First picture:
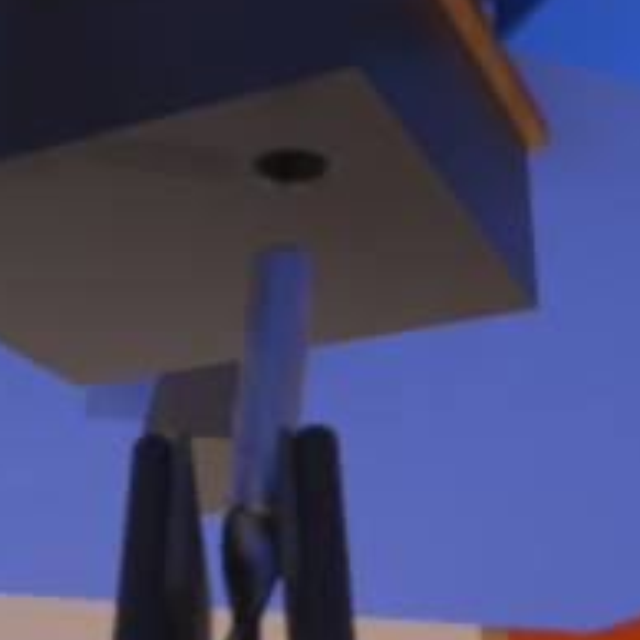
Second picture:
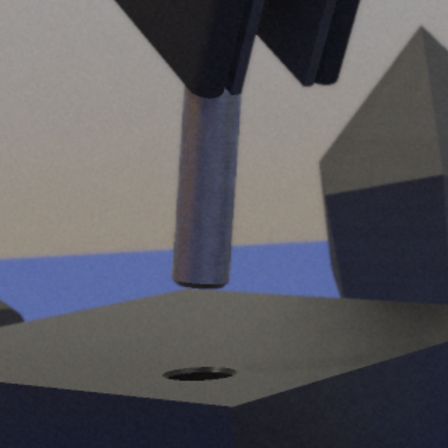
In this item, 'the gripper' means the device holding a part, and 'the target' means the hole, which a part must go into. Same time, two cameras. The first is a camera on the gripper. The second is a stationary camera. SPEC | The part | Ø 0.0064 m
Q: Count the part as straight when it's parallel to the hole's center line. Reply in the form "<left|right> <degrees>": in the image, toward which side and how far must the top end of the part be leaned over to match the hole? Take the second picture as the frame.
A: left 5.8
